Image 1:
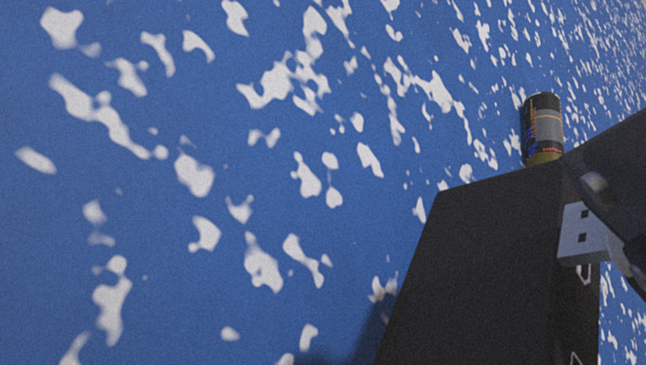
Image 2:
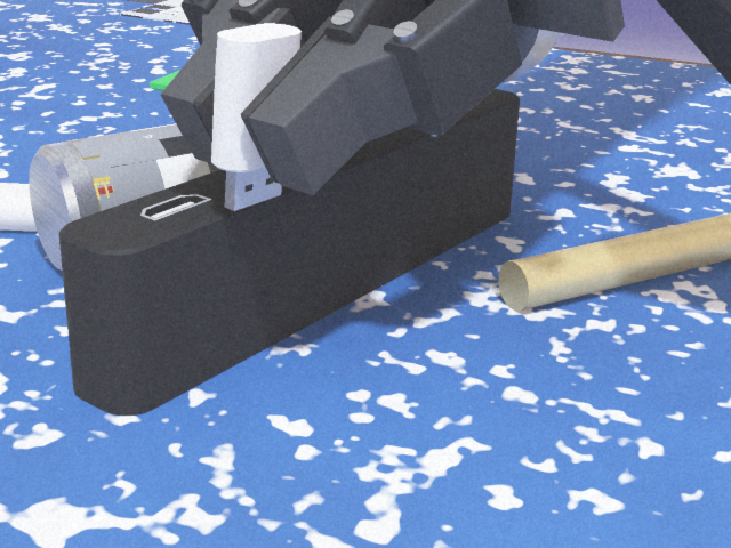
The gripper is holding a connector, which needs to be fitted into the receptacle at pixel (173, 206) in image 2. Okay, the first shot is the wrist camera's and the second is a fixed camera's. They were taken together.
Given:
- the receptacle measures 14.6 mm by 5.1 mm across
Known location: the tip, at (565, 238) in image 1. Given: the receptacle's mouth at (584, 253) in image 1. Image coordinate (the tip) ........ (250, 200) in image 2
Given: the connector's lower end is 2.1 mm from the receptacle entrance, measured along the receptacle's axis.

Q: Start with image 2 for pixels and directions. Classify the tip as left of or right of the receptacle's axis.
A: right
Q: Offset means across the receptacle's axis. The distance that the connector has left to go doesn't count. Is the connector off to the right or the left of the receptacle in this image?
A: The right
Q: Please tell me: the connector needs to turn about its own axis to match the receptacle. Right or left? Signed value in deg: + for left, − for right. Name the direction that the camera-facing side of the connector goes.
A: -0.5
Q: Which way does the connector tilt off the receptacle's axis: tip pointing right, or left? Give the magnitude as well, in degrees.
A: left, 4.0°
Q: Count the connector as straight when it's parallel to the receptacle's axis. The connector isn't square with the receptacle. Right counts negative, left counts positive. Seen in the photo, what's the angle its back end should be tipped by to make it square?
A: 4.0°
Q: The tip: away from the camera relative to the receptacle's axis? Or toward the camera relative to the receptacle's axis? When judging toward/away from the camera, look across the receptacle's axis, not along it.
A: toward
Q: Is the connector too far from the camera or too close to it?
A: Too close to the camera, by 3.4 mm.
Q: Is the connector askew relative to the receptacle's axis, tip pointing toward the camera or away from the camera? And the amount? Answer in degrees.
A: away, 1.6°
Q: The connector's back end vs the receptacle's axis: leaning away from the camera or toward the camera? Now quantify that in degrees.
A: toward, 1.6°
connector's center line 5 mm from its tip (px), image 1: (593, 233)
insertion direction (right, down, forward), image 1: [-0.69, 0.25, 0.68]
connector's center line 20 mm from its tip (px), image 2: (255, 107)
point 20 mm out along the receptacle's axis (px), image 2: (168, 112)
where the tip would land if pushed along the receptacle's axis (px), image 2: (250, 210)
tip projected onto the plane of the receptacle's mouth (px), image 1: (554, 240)
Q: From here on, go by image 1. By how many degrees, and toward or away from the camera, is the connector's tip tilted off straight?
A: 4.0 degrees, away from the camera.
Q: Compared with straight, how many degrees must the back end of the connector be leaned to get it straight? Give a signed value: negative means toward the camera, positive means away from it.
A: +4.0°
